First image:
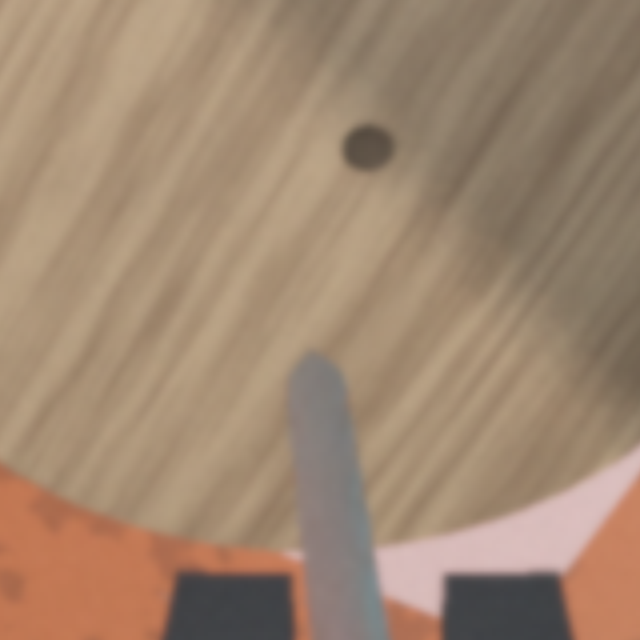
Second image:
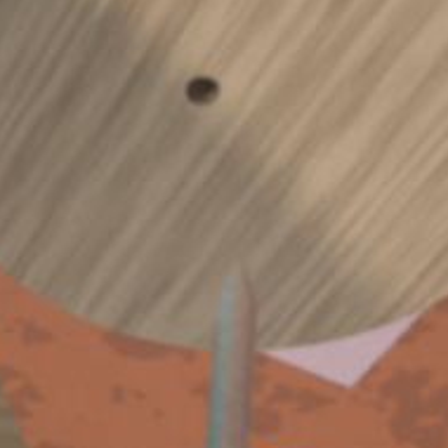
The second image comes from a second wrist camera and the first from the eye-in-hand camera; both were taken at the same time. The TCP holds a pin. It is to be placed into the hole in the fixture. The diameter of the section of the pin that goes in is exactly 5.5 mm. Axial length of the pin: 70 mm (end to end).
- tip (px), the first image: (311, 352)
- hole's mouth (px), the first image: (367, 148)
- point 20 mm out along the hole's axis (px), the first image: (374, 236)
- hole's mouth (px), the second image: (203, 90)
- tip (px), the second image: (240, 259)
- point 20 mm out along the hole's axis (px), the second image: (198, 163)
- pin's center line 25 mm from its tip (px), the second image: (229, 412)
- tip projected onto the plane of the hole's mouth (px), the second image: (243, 91)
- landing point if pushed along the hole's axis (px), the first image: (306, 149)
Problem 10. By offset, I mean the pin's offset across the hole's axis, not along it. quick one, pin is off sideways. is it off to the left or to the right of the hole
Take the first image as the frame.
to the left
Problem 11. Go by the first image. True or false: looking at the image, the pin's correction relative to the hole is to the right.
True
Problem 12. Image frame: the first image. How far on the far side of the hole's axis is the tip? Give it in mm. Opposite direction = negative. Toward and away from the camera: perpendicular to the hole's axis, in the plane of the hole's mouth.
-0.3
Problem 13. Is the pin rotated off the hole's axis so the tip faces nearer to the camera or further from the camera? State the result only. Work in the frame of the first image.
further
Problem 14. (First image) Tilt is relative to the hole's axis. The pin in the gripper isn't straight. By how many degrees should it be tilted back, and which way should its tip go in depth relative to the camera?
10°, tip toward the camera
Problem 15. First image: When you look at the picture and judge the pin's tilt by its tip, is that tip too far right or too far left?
The tip is too far left.
